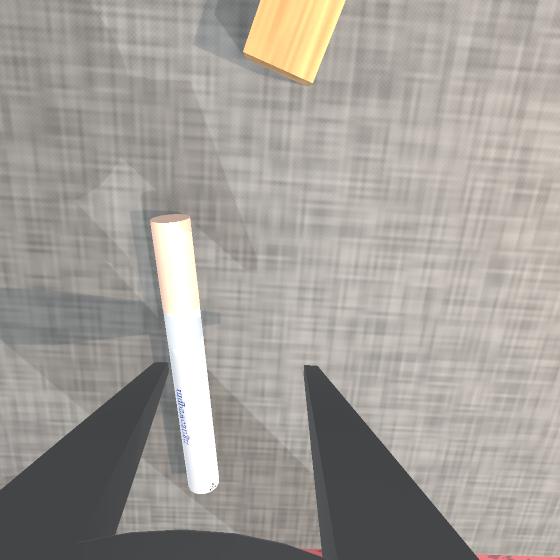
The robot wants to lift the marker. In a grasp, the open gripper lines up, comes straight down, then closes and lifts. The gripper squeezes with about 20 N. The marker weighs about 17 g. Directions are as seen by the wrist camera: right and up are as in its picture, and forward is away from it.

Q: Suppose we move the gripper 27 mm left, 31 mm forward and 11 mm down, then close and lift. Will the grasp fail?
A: Yes

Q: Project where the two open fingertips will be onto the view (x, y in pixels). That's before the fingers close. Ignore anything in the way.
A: (125, 378) and (239, 380)

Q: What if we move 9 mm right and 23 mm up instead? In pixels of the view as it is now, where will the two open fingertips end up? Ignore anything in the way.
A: (193, 305) and (328, 308)
